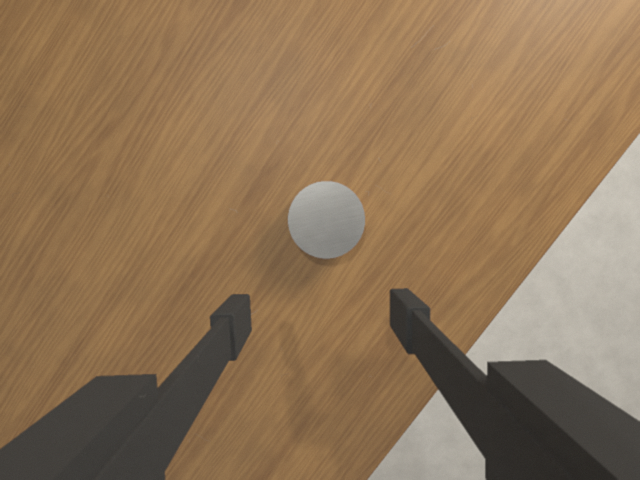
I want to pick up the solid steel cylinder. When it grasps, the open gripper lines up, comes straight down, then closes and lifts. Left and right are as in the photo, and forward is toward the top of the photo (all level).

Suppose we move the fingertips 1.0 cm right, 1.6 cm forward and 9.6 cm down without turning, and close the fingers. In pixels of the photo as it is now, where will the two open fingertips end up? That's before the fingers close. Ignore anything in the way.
(287, 254) and (375, 251)

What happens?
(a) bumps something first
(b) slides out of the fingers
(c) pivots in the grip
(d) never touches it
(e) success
b

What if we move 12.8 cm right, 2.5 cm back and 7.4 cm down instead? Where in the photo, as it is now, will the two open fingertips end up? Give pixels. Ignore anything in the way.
(443, 312) and (536, 309)

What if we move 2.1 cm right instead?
(293, 312) and (430, 308)

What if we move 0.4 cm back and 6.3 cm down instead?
(269, 289) and (369, 286)

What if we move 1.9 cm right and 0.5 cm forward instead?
(288, 303) and (427, 298)

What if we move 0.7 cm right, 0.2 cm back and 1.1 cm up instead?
(260, 324) and (409, 319)

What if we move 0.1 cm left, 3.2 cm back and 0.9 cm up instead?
(246, 383) and (390, 378)

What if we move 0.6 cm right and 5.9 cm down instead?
(277, 285) and (378, 281)

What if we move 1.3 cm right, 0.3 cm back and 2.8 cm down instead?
(283, 302) and (400, 297)
